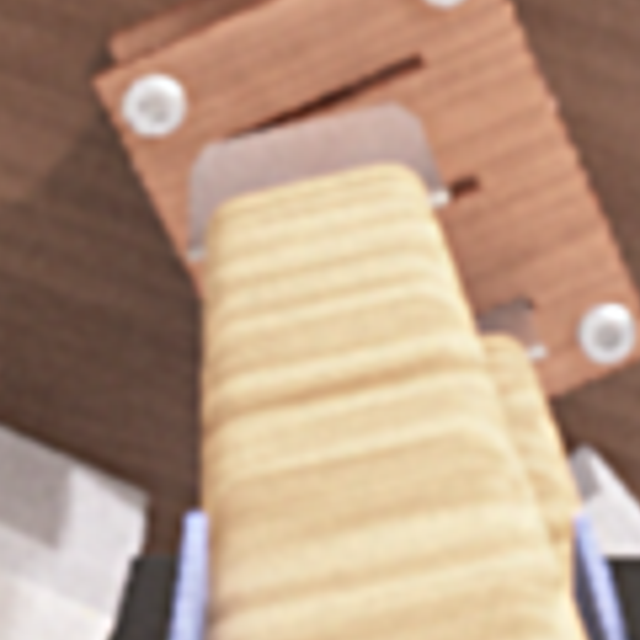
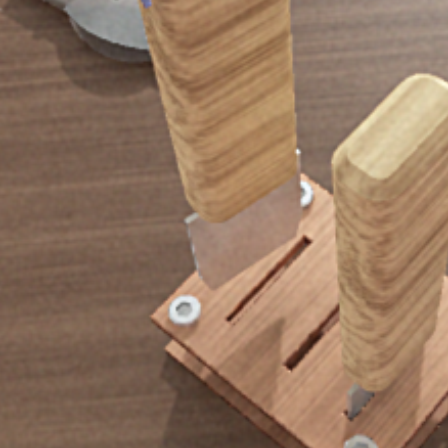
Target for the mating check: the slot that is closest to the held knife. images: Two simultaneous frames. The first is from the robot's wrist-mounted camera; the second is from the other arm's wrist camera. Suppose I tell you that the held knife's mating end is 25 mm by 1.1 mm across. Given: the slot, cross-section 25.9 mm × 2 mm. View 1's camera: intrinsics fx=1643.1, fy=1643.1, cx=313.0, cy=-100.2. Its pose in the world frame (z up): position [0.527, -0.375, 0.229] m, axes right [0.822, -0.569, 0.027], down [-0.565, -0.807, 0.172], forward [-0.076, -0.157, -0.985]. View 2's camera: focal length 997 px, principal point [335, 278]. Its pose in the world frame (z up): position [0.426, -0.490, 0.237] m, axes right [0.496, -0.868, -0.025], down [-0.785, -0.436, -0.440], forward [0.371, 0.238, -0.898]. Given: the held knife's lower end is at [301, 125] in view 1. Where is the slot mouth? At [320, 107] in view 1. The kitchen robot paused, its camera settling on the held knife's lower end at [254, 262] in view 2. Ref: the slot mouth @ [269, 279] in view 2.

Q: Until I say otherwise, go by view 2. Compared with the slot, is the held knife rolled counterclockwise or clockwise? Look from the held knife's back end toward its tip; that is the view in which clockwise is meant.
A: Clockwise

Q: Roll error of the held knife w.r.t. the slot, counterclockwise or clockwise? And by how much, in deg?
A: Clockwise, 12°

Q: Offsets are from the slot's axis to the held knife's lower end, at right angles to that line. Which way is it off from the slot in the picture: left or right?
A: Left

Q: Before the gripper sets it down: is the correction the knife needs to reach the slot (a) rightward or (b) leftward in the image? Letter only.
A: a

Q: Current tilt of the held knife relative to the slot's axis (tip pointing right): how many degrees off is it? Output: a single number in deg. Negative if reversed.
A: -2

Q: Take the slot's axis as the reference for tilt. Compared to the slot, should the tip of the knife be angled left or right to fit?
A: Right.

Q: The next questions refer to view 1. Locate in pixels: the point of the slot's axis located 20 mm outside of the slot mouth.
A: [325, 163]

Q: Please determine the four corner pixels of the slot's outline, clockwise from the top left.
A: [216, 144], [417, 54], [424, 69], [223, 159]

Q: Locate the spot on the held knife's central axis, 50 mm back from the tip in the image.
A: [333, 314]

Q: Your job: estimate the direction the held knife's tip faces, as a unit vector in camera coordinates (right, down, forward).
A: [-0.06, -0.18, 0.98]

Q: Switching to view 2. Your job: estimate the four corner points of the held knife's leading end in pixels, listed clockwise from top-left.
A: [212, 289], [293, 235], [294, 237], [214, 290]

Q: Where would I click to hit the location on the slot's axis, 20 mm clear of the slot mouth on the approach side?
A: [260, 235]

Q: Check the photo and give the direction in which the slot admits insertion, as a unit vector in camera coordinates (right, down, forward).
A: [0.02, 0.44, 0.90]

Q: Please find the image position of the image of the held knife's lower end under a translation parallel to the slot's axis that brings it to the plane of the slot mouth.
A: [258, 281]

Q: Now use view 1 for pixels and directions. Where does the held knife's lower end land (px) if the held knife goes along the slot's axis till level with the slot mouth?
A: [300, 102]
